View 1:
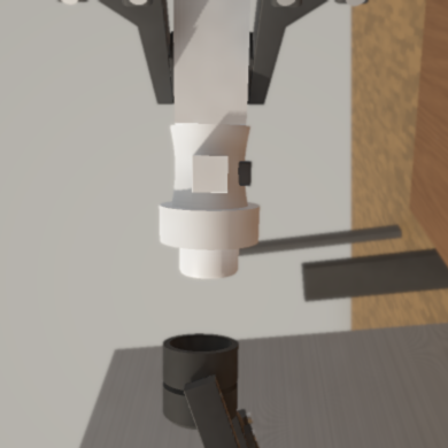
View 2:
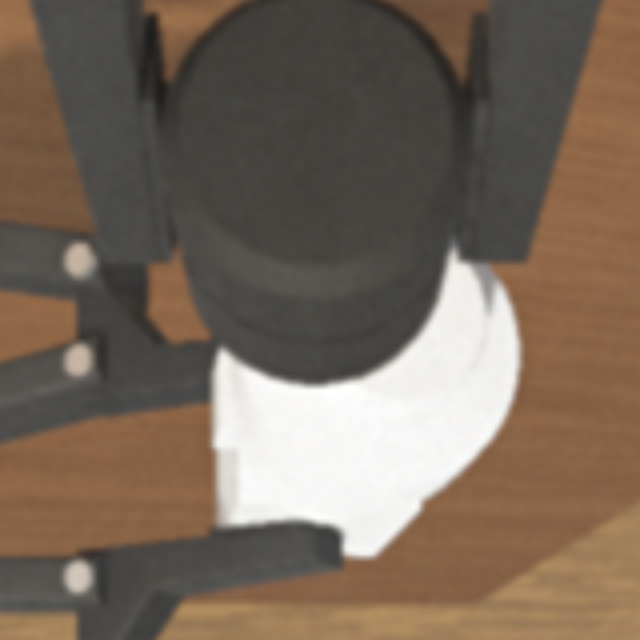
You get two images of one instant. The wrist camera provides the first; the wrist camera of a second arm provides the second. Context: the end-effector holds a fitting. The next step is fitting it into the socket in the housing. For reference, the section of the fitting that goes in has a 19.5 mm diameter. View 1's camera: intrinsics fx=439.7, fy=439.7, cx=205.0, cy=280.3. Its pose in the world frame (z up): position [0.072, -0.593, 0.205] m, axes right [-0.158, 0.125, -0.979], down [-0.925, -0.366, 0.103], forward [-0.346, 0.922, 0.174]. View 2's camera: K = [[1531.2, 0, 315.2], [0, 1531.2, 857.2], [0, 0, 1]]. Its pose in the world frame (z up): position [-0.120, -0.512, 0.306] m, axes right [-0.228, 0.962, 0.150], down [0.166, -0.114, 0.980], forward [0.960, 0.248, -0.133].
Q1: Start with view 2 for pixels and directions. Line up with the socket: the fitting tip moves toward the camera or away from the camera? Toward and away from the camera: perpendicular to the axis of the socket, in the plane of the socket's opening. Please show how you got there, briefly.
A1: View 2: tip at [401, 314], socket at [315, 255]
View 1: tip at [208, 271], socket at [200, 342]
Let g be the gap along the axis, d the offset away from view 2's camera, and s the offset to the right in view 2
s ≈ 8.9 mm
In view 2 it looks 5.8 mm out along the axis: 0.37 g - 0.93 d + 0.07 s = 5.8
In view 1 it looks 23.7 mm out along the axis: 0.96 g + 0.02 d + 0.26 s = 23.7
Solving: g = 22.2 mm, d = 3.3 mm
=> toward

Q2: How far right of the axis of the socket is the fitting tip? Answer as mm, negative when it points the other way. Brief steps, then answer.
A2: Tip at [401, 314], socket at [315, 255]
Gap along the axis ≈ 22.1 mm
Pushed straight in, it lands at [414, 229]
Its miss has a component of 96.3 px right
Scale that way ≈ 10.88 px/mm
Offset = 96.3 / 10.88 = 8.9 mm
=> 8.9

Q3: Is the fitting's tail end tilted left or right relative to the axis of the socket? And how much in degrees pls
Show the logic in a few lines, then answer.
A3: Tip at [401, 314]
50 mm back along its center line: [325, 441]
If it were straight, that would be at [380, 442]
The difference has a component of 55.9 px left
At about 7.21 px/mm, that's 55.9 / 7.21 = 7.8 mm
Its tail end leans asin(7.8 / 50) = 9° that way, so its tip points right
=> left, 9 degrees
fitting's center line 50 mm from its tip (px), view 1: [210, 110]
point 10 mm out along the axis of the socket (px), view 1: [200, 311]
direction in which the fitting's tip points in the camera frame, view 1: [-0.01, 0.96, 0.28]
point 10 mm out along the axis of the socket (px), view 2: [315, 295]
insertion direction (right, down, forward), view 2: [0.00, 0.00, -1.00]
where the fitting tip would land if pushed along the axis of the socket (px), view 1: [208, 335]
